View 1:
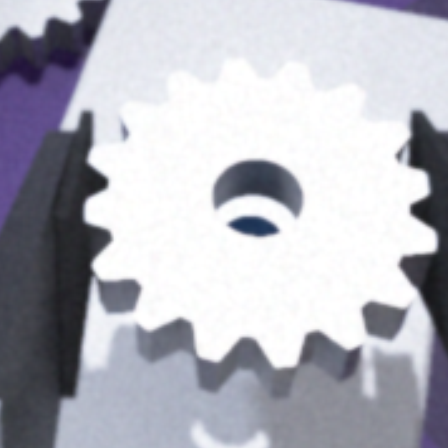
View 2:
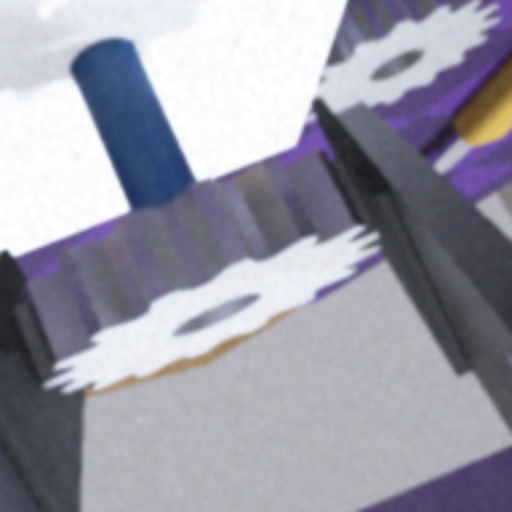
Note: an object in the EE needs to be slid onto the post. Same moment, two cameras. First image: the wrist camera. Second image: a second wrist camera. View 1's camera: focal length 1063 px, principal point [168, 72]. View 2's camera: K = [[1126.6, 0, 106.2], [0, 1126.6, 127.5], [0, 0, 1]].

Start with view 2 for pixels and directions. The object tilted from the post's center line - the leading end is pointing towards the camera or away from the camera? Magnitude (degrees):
0°
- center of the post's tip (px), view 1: [251, 241]
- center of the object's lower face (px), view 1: [254, 236]
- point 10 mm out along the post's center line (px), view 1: [256, 200]
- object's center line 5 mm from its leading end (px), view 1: [255, 216]
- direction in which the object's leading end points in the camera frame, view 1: [0.02, 0.62, 0.78]
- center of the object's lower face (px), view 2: [183, 242]
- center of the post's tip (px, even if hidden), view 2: [180, 234]
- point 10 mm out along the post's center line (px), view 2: [215, 310]
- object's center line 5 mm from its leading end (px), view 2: [200, 280]
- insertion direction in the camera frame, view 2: [-0.37, -0.86, 0.36]
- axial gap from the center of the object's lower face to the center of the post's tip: 1.1 mm
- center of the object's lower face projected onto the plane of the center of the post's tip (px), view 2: [179, 235]
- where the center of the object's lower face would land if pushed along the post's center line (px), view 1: [253, 240]
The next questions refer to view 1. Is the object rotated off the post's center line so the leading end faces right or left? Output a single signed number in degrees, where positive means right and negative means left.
1
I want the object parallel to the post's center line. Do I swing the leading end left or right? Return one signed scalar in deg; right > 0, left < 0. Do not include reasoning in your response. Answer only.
-1
